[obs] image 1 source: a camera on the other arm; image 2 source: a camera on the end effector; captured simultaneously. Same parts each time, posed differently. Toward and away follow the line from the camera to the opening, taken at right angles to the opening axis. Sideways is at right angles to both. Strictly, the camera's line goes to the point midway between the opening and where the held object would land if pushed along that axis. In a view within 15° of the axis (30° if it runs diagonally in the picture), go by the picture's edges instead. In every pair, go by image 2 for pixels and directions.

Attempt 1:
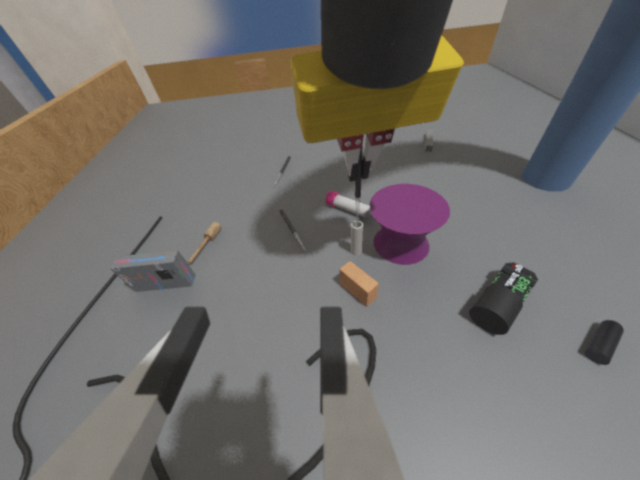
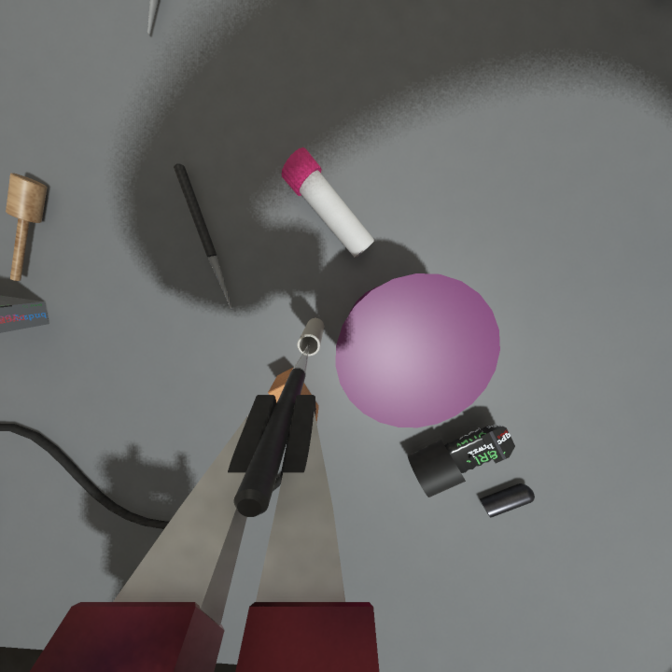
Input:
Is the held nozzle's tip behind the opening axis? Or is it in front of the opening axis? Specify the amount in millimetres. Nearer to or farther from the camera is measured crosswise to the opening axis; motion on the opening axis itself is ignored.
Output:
0 mm

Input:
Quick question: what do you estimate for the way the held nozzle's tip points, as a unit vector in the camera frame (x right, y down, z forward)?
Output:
[0.00, -0.27, 0.96]

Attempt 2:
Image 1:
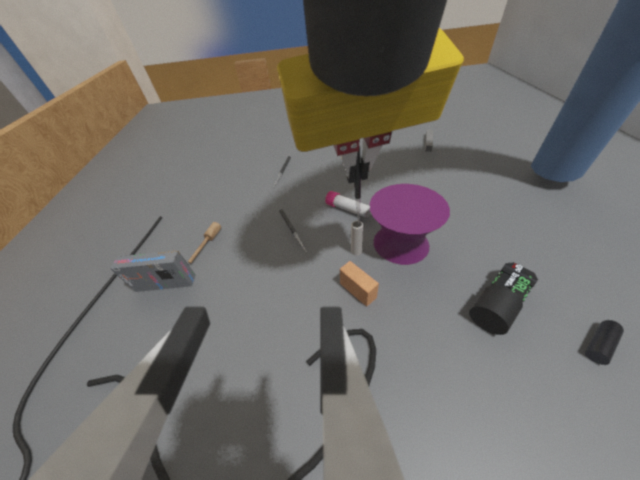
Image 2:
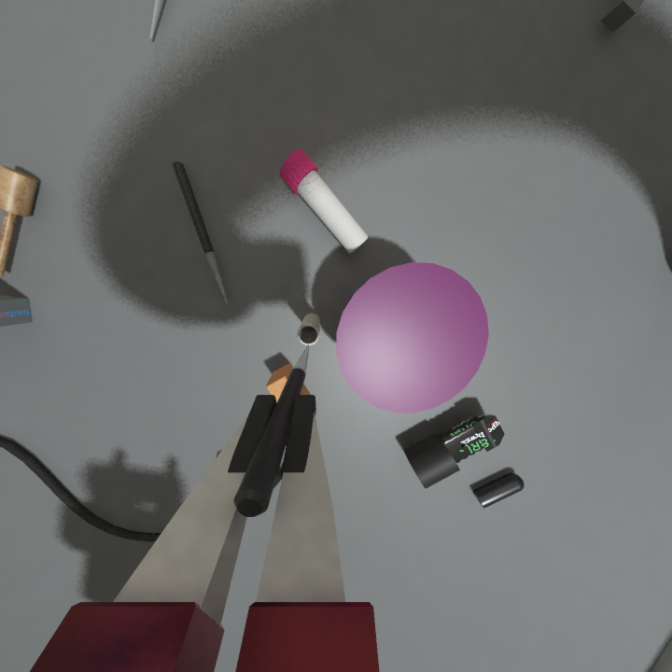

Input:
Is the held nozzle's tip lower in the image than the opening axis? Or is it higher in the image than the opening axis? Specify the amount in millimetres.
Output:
Lower, 5 mm

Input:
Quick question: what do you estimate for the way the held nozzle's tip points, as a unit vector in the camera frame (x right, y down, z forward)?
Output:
[0.00, -0.27, 0.96]
